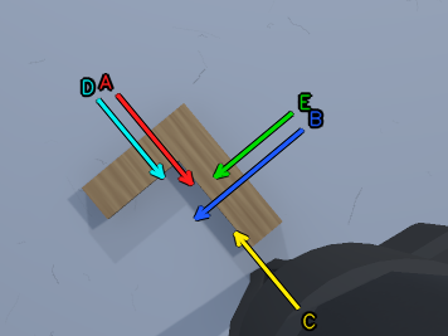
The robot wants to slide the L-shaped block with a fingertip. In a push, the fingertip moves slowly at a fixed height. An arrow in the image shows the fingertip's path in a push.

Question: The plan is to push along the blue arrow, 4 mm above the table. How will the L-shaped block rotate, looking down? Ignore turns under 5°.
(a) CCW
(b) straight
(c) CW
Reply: c
